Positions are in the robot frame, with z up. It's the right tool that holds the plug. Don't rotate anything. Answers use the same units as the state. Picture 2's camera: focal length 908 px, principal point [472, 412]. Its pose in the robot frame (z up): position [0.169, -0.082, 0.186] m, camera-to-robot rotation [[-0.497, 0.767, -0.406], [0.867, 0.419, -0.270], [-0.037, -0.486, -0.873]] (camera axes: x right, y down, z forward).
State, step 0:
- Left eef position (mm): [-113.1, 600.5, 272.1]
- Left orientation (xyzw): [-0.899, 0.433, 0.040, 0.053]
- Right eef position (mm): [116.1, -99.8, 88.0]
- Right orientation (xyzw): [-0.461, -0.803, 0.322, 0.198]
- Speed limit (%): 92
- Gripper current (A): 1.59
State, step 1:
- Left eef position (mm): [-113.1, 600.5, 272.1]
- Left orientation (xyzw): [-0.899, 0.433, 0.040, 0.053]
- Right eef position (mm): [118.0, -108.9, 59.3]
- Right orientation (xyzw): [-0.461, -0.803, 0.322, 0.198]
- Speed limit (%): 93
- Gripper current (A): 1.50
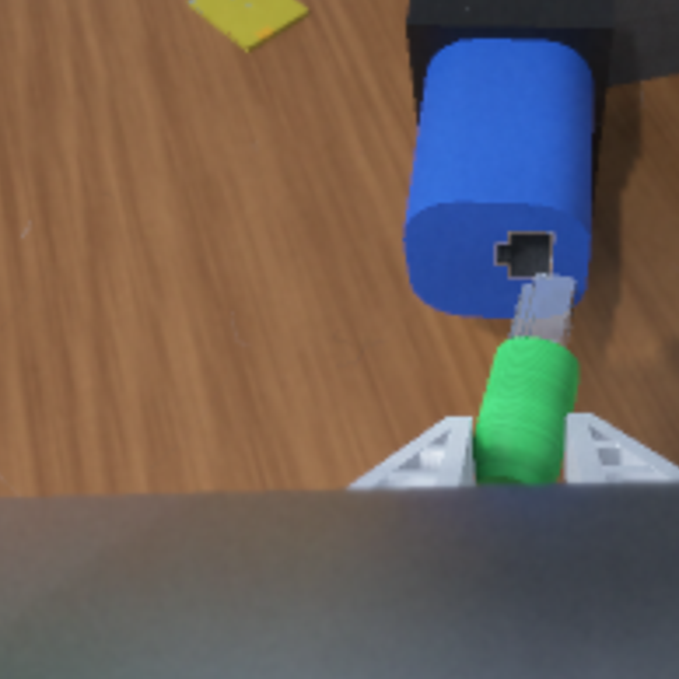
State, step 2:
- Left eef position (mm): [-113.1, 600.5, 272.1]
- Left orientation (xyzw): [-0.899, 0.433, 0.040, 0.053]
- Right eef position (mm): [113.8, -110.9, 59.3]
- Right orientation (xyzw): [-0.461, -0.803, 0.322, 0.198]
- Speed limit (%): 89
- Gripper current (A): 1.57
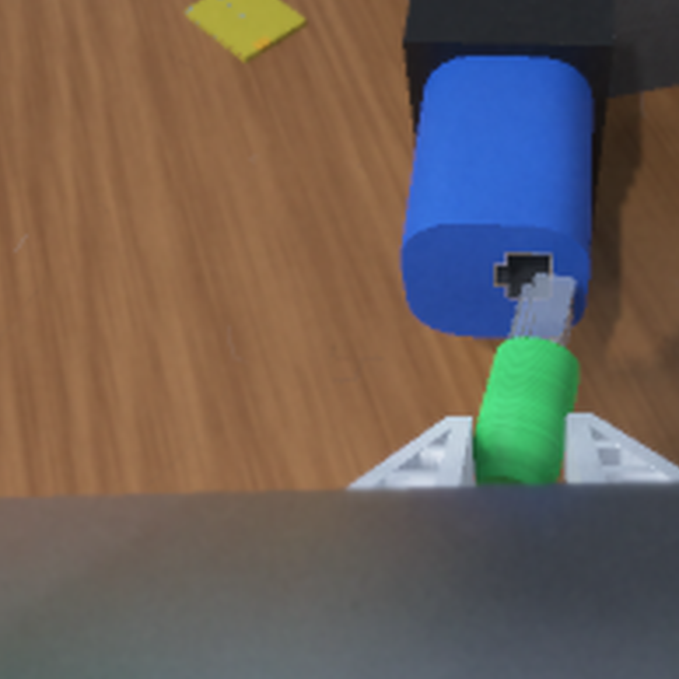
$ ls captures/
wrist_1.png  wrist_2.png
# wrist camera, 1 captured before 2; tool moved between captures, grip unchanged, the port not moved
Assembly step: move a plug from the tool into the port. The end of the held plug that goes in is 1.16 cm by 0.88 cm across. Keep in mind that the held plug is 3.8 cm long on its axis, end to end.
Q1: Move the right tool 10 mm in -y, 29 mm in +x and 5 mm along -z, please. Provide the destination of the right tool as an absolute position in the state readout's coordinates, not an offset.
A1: [142.8, -120.9, 54.3]
